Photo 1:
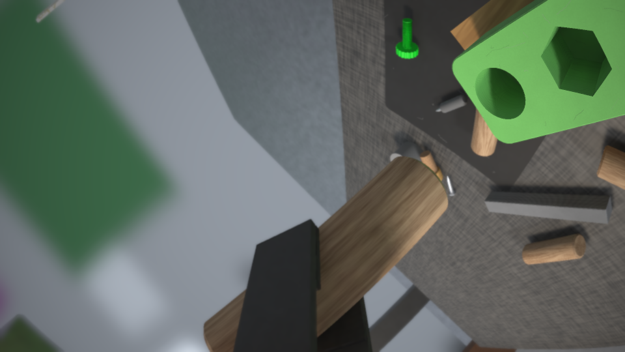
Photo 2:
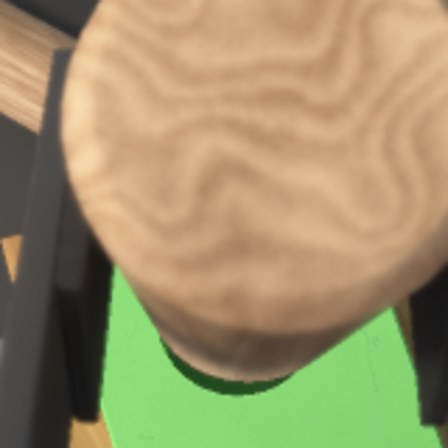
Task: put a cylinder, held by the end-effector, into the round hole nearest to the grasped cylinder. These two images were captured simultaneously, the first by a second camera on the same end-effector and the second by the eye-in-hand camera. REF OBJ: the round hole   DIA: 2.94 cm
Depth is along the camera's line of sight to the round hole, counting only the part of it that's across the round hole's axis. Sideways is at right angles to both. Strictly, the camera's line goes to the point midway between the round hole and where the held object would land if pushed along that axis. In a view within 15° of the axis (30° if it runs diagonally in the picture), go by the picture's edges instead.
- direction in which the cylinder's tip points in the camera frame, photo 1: [0.75, -0.62, 0.24]
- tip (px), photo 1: [421, 182]
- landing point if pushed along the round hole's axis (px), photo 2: [241, 320]
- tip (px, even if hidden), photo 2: [250, 278]
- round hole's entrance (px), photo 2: [238, 317]
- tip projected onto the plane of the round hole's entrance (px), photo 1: [500, 93]
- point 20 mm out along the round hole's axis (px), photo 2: [240, 307]
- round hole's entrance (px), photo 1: [499, 94]
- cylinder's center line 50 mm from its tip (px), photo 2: [263, 217]
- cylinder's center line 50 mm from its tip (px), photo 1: [324, 276]
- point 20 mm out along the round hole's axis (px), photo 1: [482, 114]
